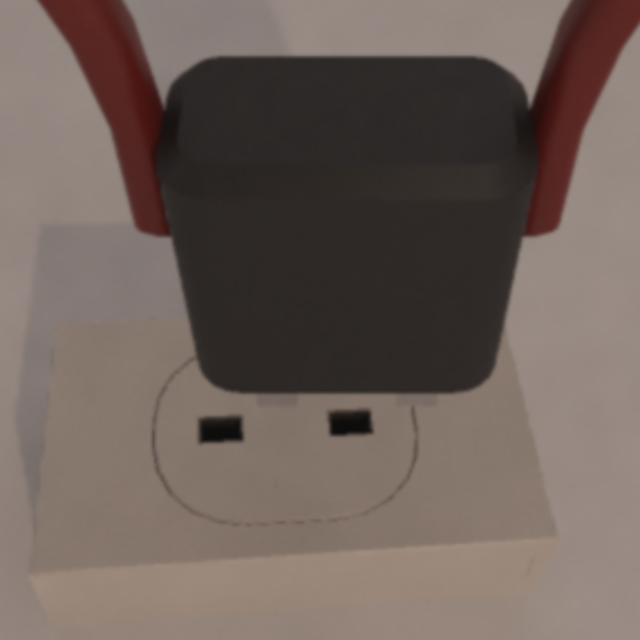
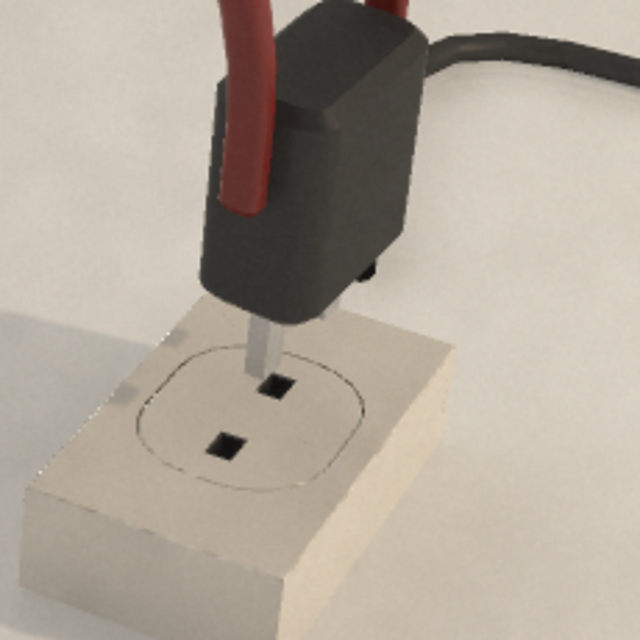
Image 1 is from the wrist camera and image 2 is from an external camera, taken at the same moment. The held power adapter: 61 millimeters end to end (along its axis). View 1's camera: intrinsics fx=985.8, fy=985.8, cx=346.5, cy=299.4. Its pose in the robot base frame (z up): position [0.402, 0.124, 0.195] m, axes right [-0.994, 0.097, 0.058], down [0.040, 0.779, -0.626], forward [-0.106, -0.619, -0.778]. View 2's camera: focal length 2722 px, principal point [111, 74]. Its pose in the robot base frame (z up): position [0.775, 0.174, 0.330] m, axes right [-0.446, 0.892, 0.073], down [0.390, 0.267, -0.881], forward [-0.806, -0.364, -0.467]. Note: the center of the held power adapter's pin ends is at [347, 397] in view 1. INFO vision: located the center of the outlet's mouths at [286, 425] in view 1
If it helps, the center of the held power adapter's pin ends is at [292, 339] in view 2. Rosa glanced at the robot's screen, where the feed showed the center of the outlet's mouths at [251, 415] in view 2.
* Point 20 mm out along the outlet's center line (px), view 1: [287, 357]
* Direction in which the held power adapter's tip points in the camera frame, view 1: [0.00, 0.61, 0.79]
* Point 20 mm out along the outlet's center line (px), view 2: [262, 322]
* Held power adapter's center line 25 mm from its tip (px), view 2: [306, 225]
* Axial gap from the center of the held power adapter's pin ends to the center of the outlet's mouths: 11.9 mm
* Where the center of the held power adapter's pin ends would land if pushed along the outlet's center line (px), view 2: [285, 394]
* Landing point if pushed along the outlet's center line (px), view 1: [342, 436]
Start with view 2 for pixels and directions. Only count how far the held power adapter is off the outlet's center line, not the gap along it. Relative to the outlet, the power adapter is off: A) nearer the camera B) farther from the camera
B
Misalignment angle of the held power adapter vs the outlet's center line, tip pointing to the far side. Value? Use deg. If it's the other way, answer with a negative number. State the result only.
3
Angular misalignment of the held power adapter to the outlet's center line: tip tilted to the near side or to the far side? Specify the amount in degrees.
3 degrees to the far side
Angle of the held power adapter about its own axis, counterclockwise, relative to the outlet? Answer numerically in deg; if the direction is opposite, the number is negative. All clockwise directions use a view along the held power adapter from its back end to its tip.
-6
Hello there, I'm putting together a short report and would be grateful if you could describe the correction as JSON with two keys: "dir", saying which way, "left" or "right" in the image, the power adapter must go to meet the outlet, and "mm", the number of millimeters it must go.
{"dir": "left", "mm": 5.7}
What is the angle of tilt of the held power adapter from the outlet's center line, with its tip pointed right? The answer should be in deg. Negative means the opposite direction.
0
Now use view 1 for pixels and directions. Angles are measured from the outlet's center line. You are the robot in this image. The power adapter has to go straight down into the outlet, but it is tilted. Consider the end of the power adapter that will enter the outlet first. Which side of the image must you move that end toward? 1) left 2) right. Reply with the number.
1
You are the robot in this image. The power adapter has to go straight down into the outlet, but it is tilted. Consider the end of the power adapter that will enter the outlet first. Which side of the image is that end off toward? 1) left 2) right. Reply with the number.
2
